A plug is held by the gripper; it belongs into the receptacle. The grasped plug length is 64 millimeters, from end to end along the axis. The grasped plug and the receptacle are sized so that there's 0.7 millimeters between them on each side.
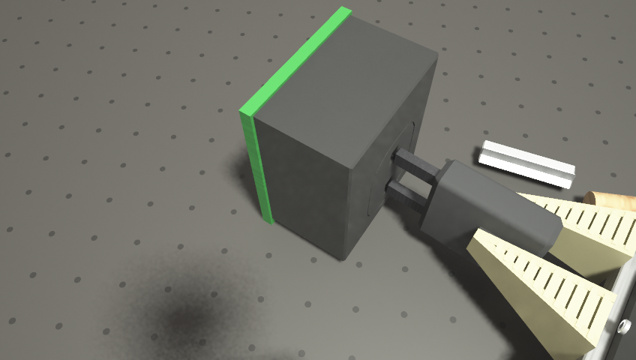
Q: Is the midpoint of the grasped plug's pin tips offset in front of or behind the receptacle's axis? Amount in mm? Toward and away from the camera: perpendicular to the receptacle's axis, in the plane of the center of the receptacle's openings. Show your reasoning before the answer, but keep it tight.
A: Tip at [392, 171], receptacle at [390, 170]
Gap along the axis ≈ 0.4 mm
Pushed straight in, it lands at [391, 170]
Its miss has a component of 0.5 px away from the viewer
Scale that way ≈ 0.48 px/mm
Offset = 0.5 / 0.48 = 1.0 mm
Answer: 1.0 mm behind

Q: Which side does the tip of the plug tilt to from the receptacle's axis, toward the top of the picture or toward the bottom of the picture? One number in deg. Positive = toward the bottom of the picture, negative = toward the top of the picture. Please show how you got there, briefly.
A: Tip at [392, 171]
50 mm back along its center line: [503, 236]
If it were straight, that would be at [506, 231]
The difference has a component of 6.0 px toward the bottom of the picture
At about 2.63 px/mm, that's 6.0 / 2.63 = 2.3 mm
Its back end leans asin(2.3 / 50) = 3° that way, so its tip points toward the top of the picture
Answer: -3

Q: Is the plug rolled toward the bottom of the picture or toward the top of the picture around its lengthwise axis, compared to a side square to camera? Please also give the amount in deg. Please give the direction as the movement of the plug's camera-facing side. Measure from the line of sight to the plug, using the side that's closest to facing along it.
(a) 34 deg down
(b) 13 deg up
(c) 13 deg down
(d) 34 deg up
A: d

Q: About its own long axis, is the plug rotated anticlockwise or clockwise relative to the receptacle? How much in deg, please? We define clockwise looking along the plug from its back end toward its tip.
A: 2 deg clockwise
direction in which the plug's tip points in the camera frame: [-0.81, -0.50, 0.32]
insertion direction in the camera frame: [-0.83, -0.46, 0.30]
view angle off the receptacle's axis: 79 deg
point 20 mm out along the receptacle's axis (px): [434, 193]
